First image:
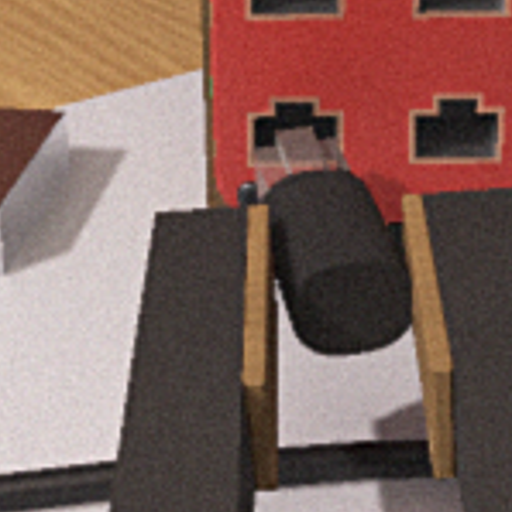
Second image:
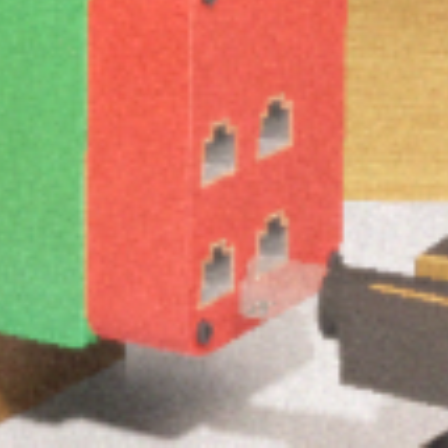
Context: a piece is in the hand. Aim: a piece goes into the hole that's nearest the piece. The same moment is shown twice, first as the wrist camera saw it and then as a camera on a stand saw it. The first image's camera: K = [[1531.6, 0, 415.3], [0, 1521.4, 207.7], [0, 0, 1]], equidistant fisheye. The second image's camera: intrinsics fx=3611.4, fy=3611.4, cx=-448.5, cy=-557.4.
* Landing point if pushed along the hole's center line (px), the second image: [216, 281]
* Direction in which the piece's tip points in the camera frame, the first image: [-0.24, -0.44, 0.87]
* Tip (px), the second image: [249, 288]
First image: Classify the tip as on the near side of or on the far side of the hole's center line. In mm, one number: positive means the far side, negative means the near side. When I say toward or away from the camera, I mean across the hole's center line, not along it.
0.8
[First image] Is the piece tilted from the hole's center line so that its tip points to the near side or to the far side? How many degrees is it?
0.7 degrees to the near side
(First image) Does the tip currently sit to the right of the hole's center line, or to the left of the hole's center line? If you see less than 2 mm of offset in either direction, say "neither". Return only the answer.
neither
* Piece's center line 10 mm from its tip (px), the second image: [302, 296]
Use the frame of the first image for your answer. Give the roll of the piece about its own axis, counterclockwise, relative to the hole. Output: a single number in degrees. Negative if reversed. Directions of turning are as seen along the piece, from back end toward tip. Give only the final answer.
3.9
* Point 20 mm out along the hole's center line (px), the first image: [301, 200]
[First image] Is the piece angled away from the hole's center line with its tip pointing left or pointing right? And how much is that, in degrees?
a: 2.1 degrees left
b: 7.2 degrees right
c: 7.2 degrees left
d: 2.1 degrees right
c
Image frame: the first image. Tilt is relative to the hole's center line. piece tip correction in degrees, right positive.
7.2
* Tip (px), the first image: [296, 164]
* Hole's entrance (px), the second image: [216, 277]
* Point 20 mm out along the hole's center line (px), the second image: [316, 296]
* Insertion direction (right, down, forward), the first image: [-0.11, -0.45, 0.89]
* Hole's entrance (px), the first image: [295, 139]
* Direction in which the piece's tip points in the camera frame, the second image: [-0.87, -0.04, 0.49]
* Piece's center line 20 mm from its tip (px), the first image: [321, 228]
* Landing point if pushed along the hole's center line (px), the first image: [294, 144]
